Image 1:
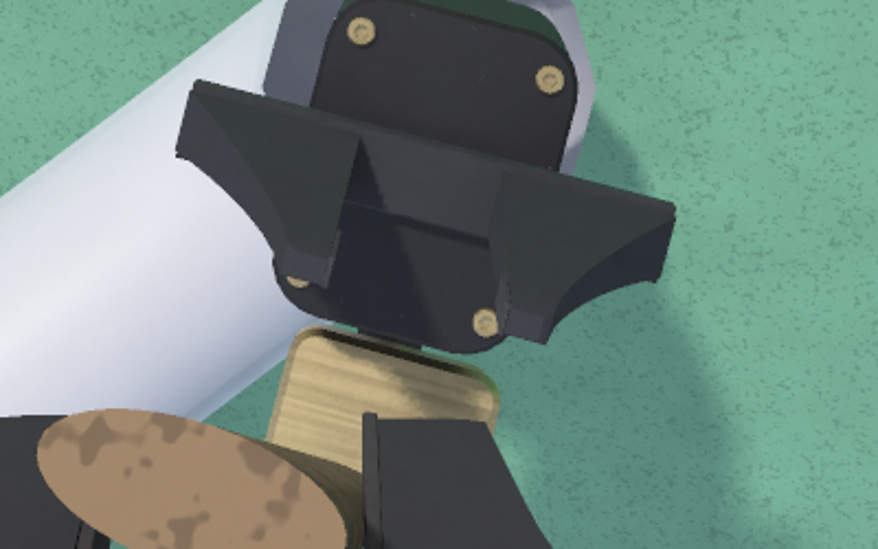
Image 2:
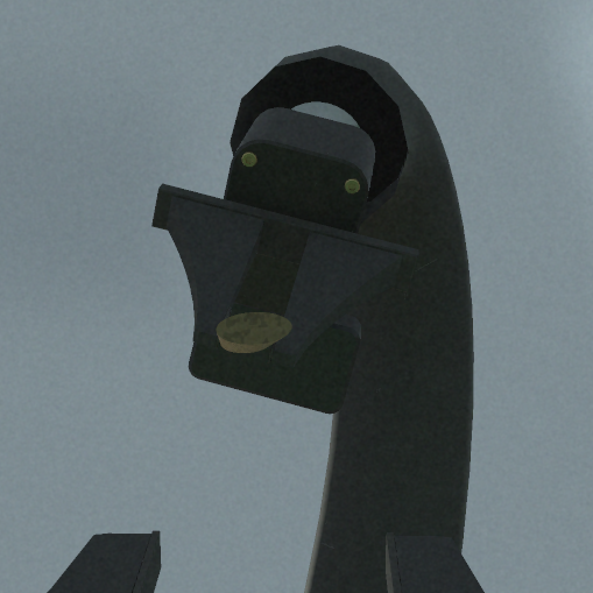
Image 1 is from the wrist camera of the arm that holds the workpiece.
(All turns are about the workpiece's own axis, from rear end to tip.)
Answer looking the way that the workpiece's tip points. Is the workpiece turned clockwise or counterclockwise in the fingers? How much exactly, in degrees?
Clockwise, 18 deg
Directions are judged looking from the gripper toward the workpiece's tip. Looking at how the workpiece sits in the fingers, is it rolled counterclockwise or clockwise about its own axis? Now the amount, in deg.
Clockwise, 18 deg
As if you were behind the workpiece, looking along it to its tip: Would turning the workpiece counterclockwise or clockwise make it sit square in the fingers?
Counterclockwise
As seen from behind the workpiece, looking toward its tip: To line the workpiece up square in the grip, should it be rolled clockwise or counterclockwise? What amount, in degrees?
Counterclockwise, 18 deg
